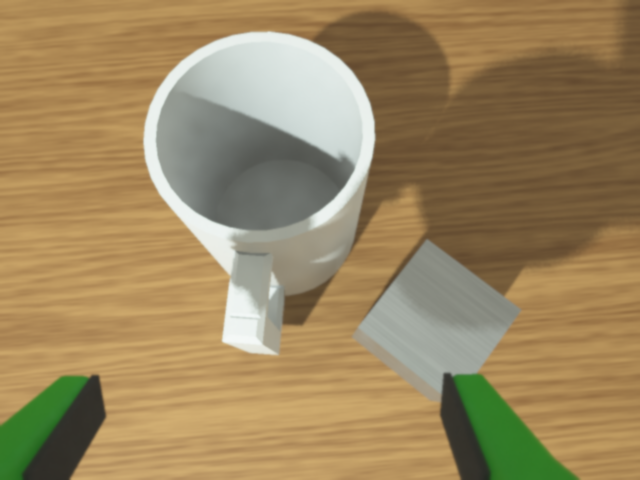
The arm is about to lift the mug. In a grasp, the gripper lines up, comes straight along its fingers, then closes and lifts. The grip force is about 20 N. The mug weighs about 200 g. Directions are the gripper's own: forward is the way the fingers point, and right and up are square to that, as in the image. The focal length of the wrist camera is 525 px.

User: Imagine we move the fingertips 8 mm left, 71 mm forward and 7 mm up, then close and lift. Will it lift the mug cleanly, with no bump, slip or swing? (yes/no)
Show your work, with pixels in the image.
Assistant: Open fingertips: [161, 240] and [370, 239]
Their height above the table: 79 mm
Way in: clear.
The fingers overlap it by 16 mm from their tips.
Width at the pads: 18 mm
Once gripped, the pads press on it head-on.
Weight: about 200 g
Center of mass: [273, 208]
The pads can hold that.
Answer: yes

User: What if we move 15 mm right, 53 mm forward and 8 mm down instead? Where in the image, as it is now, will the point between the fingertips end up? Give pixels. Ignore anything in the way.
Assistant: [340, 307]

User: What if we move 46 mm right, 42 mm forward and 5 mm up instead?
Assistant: [454, 281]

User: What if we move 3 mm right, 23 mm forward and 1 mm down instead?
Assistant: [295, 340]

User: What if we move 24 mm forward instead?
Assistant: [280, 333]
